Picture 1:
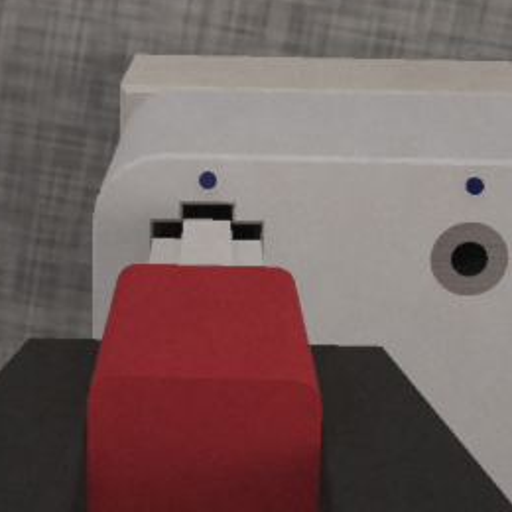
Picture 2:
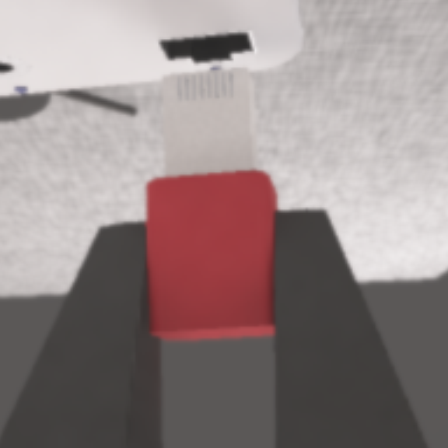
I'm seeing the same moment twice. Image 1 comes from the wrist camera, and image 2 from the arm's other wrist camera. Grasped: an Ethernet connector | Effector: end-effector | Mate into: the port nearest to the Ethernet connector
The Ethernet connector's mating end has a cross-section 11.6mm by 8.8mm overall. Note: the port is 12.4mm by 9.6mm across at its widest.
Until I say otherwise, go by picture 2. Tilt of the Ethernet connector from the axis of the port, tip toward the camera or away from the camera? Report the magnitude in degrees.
0°

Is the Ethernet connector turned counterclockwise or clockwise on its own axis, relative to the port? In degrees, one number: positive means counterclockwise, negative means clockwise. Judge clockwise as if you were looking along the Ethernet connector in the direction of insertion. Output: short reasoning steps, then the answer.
Across its tip, its midline runs from (167,82) to (250,74)
Matched to the port, that would run from (167,82) to (250,74)
So it's rolled about 0°
So: 0

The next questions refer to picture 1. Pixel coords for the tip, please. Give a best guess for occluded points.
(206,267)

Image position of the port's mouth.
(206,253)

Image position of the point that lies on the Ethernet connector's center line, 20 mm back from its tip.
(204,361)

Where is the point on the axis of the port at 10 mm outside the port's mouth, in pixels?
(205,291)

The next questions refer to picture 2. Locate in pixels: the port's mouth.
(206,46)

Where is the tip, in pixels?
(208,78)

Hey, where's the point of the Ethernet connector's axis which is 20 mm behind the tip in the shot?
(214,221)

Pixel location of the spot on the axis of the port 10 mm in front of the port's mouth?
(209,115)

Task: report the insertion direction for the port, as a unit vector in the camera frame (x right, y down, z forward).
[-0.04, -0.98, 0.21]

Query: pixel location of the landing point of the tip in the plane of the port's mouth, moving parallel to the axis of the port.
(207,46)

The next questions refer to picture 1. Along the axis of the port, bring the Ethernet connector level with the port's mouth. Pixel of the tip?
(206,250)
